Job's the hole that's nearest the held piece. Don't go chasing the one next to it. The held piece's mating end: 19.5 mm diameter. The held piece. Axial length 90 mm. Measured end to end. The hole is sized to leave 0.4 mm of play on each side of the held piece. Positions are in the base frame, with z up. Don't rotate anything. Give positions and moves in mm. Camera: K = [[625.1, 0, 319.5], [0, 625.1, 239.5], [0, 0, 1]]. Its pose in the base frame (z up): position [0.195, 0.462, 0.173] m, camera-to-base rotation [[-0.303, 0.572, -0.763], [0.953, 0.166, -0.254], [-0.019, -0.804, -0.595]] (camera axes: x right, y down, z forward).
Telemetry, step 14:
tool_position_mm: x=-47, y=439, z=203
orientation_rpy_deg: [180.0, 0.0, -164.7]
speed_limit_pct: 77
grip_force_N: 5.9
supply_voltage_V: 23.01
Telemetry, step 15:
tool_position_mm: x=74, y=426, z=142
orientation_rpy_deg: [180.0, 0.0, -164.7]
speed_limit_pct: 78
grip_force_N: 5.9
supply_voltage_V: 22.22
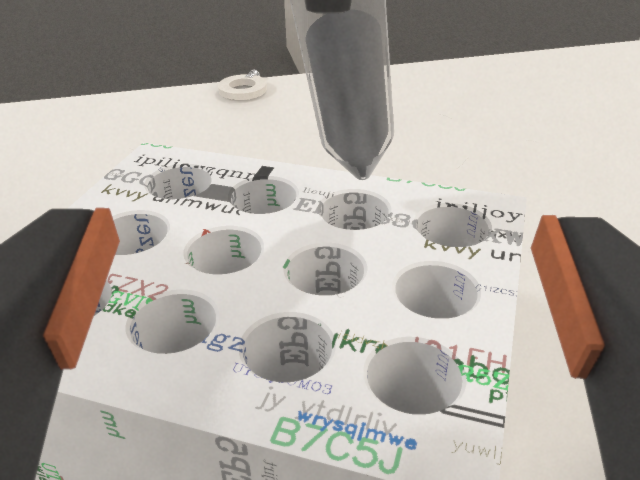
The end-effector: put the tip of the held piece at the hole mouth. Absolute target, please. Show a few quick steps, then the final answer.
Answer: Now at x=74, y=426, z=142
Move by x=1, y=-2, z=-12
x: 74 + 1 = 75
y: 426 - 2 = 424
z: 142 - 12 = 130
Answer: x=75, y=424, z=130

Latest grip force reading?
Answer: 5.9 N

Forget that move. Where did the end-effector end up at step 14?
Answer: x=-47, y=439, z=203
